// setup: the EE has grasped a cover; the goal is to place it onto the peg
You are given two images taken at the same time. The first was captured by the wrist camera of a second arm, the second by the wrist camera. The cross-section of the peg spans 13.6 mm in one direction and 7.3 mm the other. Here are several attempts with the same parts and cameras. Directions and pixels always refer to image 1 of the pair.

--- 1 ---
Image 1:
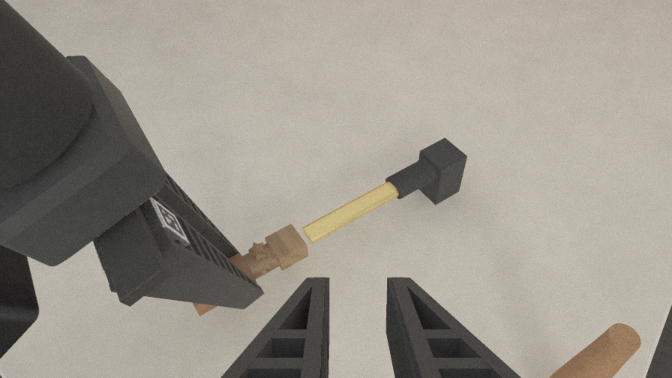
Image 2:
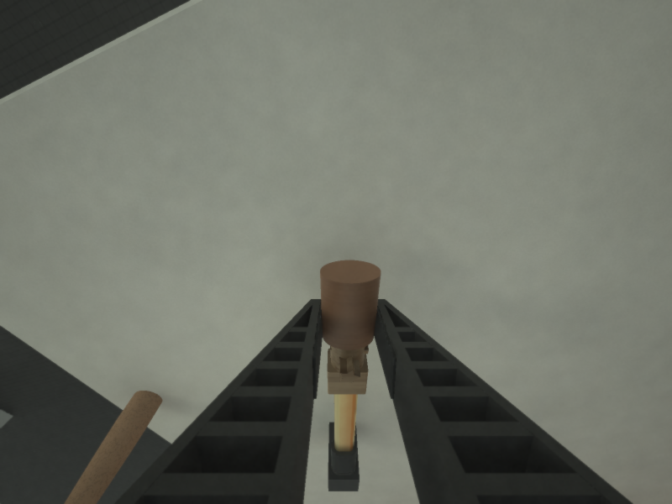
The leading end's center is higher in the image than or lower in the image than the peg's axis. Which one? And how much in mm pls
0.0 mm

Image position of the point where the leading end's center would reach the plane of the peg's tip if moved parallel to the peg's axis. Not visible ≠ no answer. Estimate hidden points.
(307, 235)

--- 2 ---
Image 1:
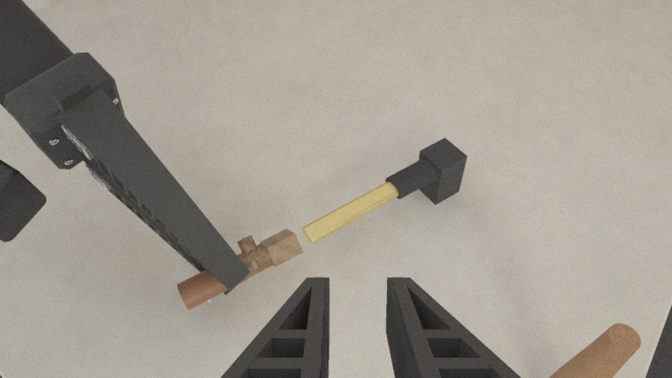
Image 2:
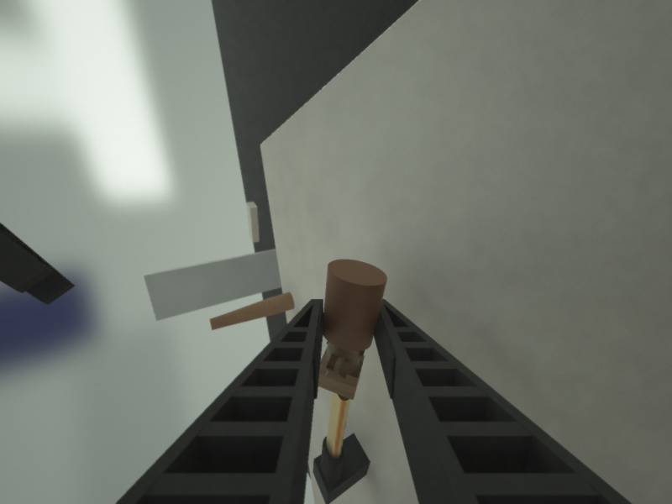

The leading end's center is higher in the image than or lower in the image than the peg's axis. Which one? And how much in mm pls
higher, 1.4 mm

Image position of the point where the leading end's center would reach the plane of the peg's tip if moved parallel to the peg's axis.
(306, 233)

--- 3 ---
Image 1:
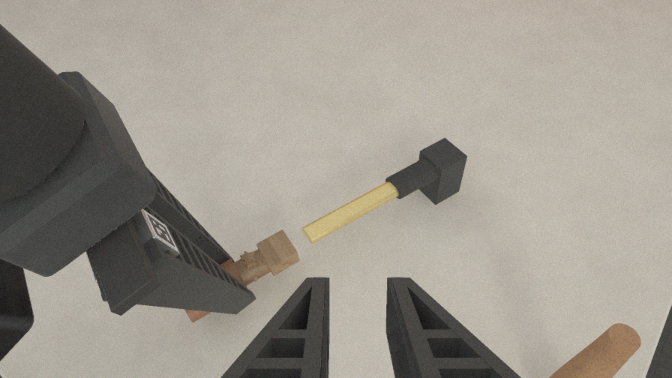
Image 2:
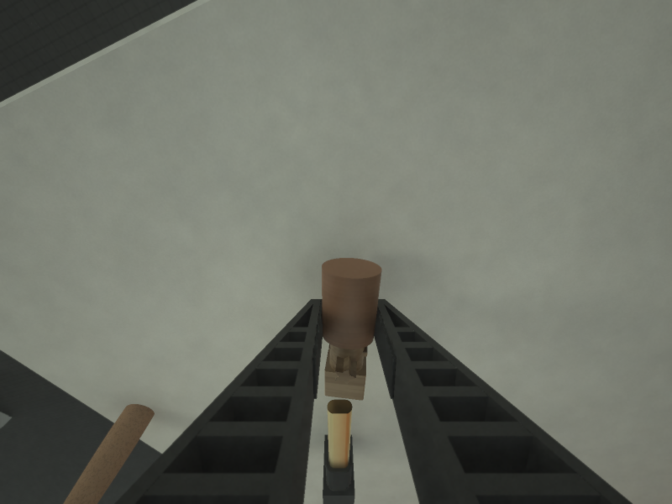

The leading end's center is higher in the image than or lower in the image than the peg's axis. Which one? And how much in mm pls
lower, 0.3 mm

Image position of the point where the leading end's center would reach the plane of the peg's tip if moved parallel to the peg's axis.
(305, 237)

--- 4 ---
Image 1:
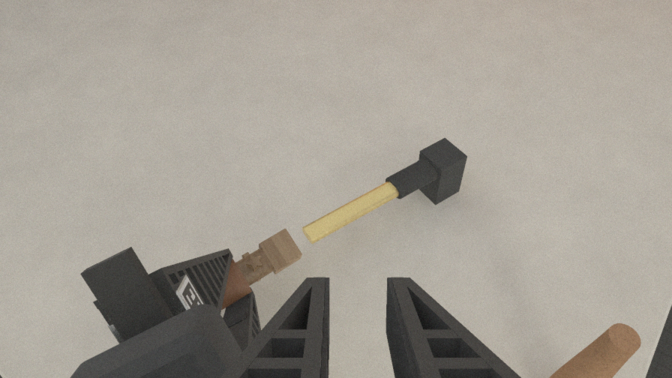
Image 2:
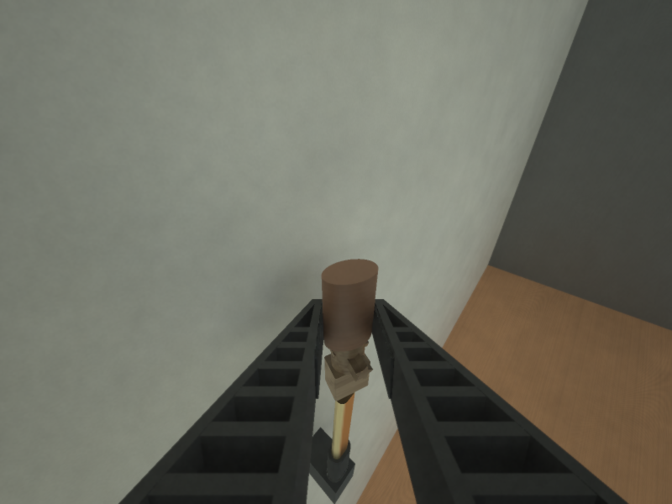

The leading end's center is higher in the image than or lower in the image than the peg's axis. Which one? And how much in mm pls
lower, 0.1 mm

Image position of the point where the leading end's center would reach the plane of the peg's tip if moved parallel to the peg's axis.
(307, 235)
